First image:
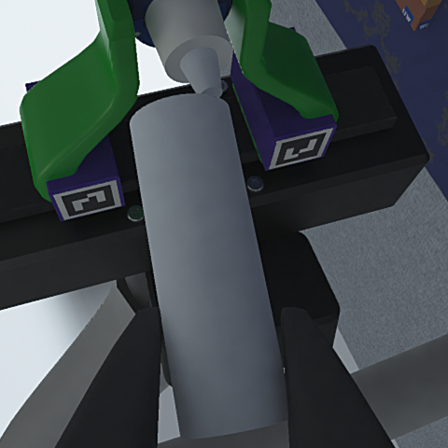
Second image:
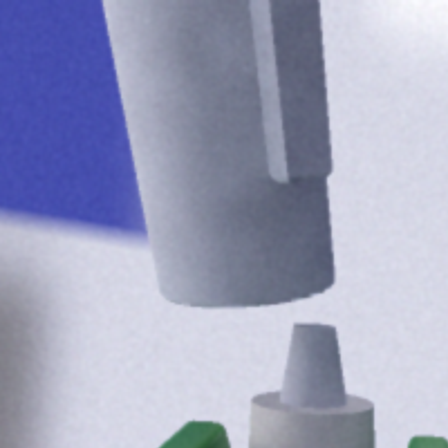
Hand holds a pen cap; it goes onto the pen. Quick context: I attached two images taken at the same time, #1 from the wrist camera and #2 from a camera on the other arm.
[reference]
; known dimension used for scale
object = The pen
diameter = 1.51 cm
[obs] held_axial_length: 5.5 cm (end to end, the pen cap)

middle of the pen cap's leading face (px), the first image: (179, 116)
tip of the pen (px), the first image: (211, 94)
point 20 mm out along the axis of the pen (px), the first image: (243, 185)
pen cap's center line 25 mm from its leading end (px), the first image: (203, 248)
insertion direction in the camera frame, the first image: [-0.28, -0.87, 0.40]
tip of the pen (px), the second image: (314, 325)
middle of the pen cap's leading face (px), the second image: (249, 287)
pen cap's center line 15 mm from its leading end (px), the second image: (227, 128)
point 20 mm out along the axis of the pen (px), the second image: (318, 118)
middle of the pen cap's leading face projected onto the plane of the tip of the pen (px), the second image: (249, 320)
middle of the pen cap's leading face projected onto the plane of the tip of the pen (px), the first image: (174, 101)
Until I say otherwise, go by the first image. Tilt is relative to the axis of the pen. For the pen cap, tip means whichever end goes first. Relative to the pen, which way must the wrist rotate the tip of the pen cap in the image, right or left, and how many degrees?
Left, 7 degrees
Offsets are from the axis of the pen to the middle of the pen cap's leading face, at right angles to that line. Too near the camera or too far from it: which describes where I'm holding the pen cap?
Too near the camera.
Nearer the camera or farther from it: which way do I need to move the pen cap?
Farther from it.
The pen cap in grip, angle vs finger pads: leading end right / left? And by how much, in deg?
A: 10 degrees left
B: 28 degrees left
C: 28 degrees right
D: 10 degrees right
A
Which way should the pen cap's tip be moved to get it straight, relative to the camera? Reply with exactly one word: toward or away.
away
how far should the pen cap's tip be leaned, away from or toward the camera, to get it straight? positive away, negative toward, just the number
+9°
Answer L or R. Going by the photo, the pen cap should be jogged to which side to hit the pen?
R
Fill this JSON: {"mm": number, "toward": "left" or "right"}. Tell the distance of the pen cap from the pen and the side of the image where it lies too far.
{"mm": 7, "toward": "left"}
